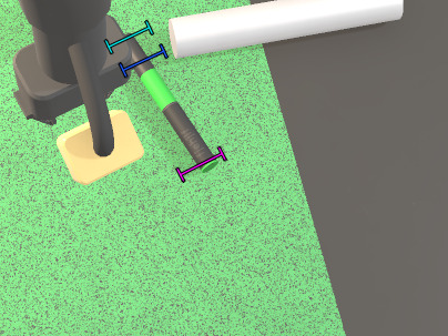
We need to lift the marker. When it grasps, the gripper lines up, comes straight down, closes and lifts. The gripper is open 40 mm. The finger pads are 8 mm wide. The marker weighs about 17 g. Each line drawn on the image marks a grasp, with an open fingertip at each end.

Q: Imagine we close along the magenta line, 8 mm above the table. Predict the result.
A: It's held firmly, and lifts cleanly.
